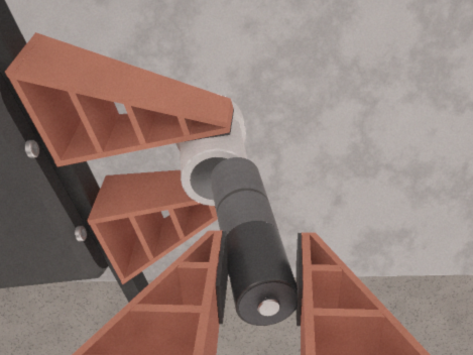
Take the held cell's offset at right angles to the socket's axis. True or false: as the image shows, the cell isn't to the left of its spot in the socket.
True
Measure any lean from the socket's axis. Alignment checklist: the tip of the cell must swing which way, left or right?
right
